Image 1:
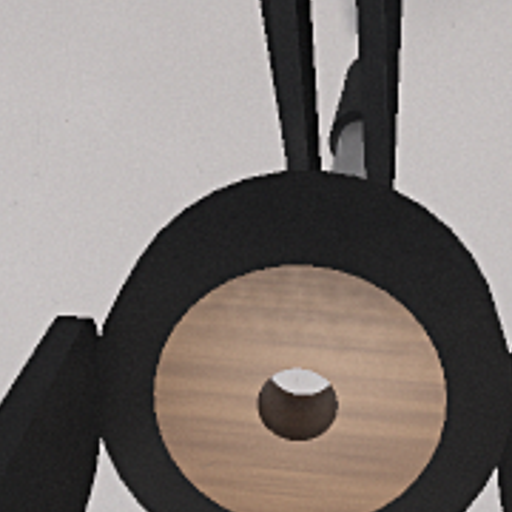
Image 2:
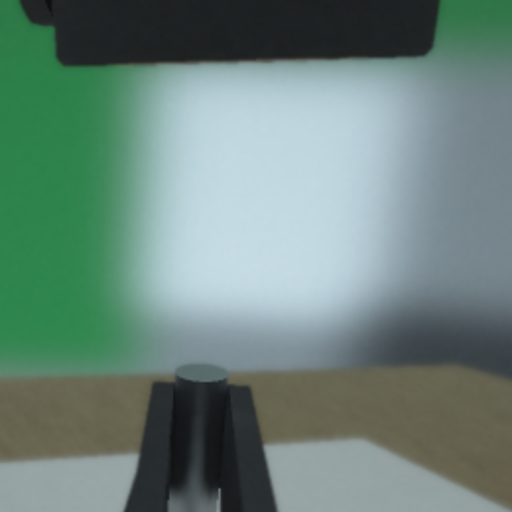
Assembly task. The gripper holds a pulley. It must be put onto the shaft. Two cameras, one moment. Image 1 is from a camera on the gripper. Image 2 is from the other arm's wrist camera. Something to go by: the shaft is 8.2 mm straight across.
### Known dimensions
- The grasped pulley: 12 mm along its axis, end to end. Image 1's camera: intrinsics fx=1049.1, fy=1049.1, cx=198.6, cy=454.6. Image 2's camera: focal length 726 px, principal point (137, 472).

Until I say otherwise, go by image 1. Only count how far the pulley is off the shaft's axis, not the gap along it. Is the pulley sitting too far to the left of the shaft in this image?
Yes
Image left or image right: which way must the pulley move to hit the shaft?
Image right
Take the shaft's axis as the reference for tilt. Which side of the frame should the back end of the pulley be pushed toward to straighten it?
Left
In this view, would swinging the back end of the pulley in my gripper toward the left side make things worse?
No
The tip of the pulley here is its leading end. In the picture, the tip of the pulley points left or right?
left
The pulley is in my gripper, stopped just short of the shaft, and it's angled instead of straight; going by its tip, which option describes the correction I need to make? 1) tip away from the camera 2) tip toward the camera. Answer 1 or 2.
2
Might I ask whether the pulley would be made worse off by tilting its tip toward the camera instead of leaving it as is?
No
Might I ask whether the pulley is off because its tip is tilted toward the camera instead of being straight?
No
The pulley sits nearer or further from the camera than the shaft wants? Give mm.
Further, 1.0 mm.
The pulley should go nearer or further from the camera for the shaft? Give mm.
Nearer, 1.0 mm.
